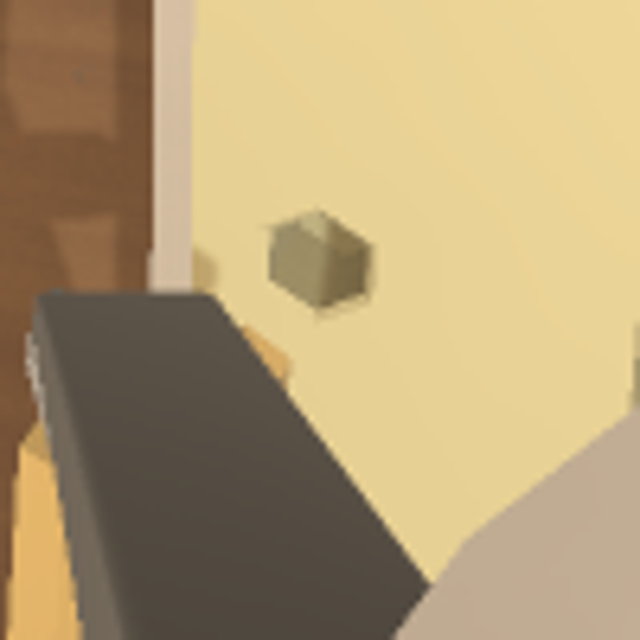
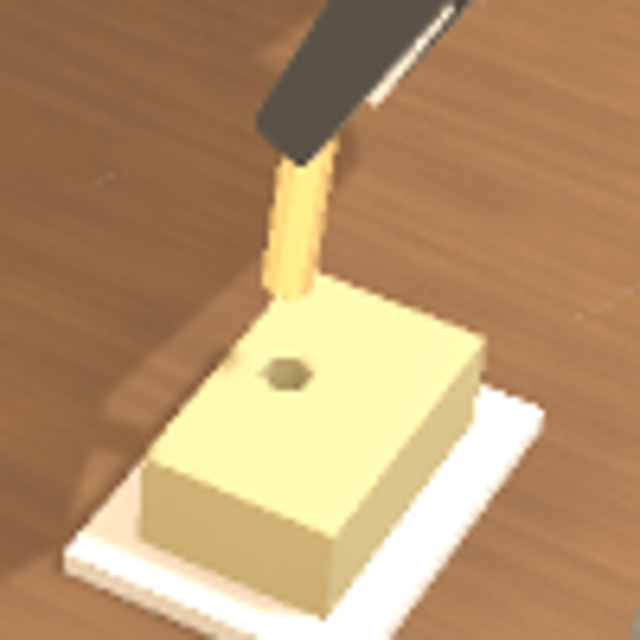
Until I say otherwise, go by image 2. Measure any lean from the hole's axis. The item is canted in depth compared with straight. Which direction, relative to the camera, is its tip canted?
Toward the camera
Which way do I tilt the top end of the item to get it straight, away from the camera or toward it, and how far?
Toward the camera, 4.5 degrees
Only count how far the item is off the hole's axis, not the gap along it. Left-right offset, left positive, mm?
1.0 mm
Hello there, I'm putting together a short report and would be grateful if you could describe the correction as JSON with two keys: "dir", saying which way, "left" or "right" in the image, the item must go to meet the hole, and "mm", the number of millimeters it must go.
{"dir": "right", "mm": 1.0}
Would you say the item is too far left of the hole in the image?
Yes
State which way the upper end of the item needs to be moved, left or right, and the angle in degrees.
Left, 3.4 degrees
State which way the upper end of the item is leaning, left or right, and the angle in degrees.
Right, 3.4 degrees
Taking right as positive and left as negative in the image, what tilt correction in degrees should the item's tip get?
3.4°
